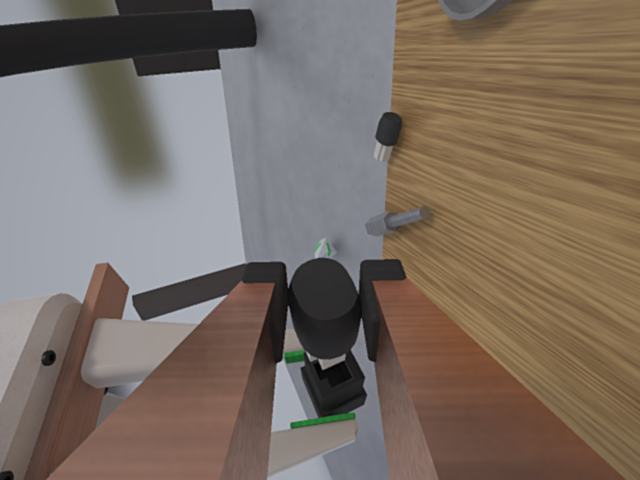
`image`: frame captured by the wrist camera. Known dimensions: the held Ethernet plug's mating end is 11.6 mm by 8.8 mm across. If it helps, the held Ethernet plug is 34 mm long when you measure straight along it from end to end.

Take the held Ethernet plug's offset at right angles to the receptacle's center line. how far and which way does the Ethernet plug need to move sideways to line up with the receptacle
2 mm right
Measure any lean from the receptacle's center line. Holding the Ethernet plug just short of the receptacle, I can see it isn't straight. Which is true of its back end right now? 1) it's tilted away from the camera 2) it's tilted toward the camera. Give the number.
2
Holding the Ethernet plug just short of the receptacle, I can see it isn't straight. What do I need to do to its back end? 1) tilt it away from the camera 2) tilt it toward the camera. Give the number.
1
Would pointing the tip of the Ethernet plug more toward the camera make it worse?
No
